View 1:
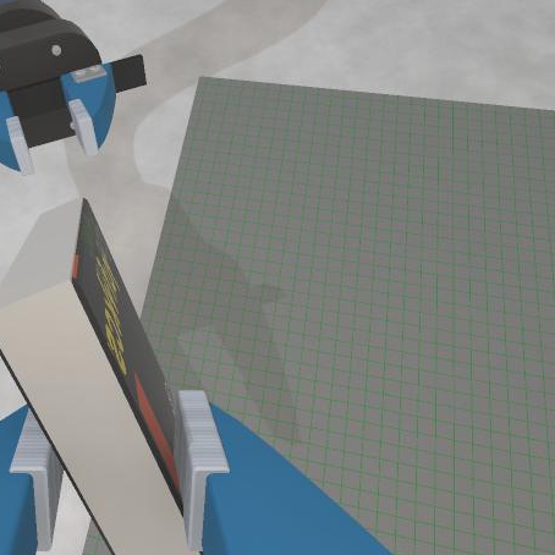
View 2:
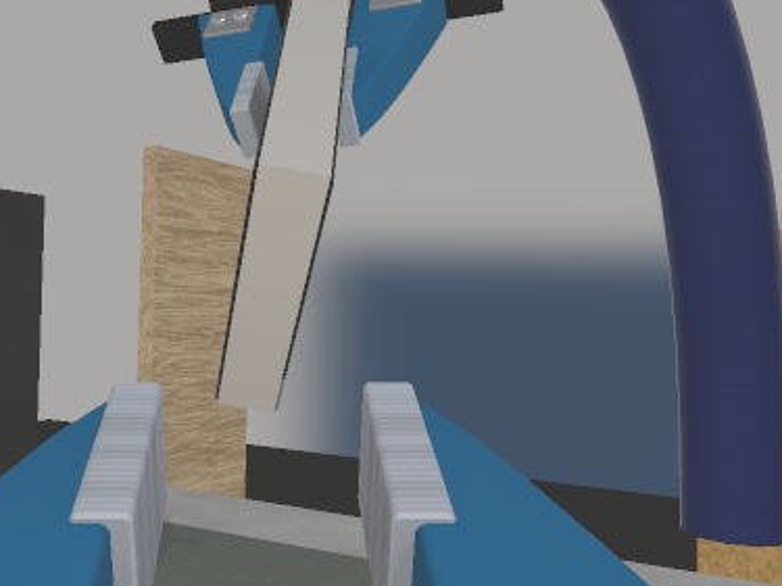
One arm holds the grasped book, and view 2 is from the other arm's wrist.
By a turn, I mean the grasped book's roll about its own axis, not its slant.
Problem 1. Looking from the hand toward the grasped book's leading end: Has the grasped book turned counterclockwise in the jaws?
yes
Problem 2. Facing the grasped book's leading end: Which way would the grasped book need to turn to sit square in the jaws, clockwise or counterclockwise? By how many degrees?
22.7 degrees counterclockwise
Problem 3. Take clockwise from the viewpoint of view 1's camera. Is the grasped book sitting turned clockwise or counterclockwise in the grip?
counterclockwise
